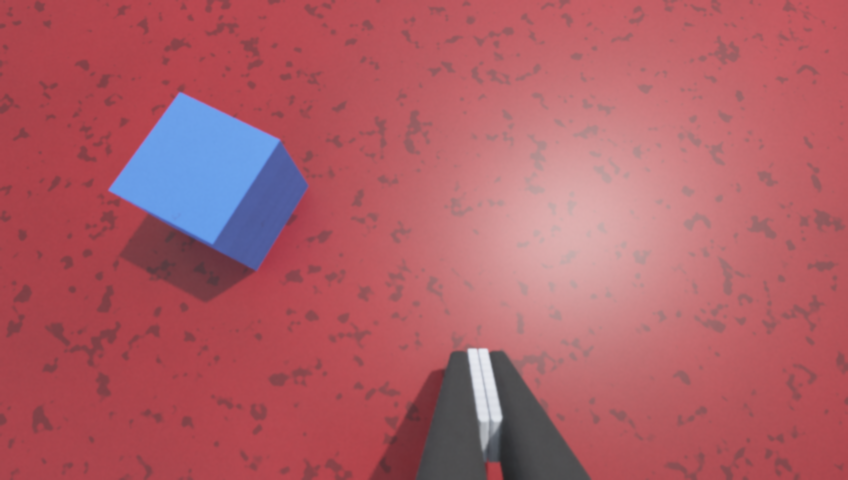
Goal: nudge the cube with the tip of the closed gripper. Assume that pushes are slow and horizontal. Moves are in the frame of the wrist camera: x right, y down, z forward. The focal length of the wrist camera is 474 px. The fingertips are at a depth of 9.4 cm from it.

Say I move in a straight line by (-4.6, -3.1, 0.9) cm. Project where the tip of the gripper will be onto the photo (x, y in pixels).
(260, 216)

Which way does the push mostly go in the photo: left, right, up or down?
left

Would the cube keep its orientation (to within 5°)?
Yes
